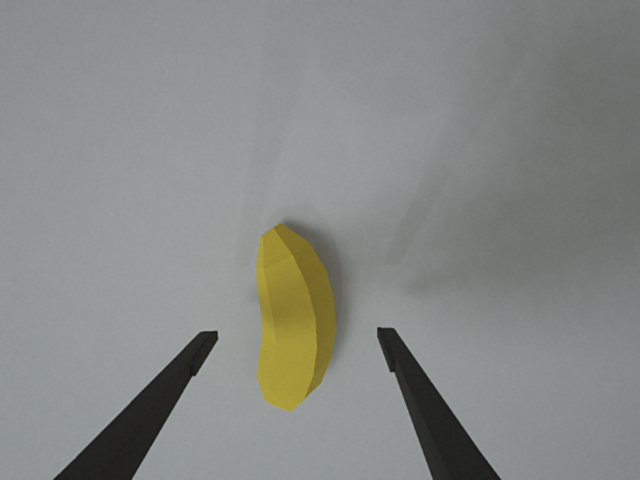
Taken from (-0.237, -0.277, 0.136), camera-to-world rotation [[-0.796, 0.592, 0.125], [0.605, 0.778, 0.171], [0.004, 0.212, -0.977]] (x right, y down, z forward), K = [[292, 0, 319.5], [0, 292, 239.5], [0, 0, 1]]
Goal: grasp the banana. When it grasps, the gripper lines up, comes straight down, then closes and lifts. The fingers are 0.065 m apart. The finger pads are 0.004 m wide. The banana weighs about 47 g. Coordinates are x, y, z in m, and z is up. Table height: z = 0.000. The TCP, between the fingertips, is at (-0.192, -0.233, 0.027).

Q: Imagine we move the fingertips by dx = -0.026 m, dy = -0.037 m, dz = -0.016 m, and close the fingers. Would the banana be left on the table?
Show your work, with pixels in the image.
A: Open fingertips: (218, 219) and (368, 216)
Their height above the table: 0.011 m
Way in: clear.
Between the pads: nothing. They close 0.003 m to the side of it.
Answer: Yes.

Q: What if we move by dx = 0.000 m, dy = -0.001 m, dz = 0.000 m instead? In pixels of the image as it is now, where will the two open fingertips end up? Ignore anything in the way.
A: (216, 332) and (375, 329)
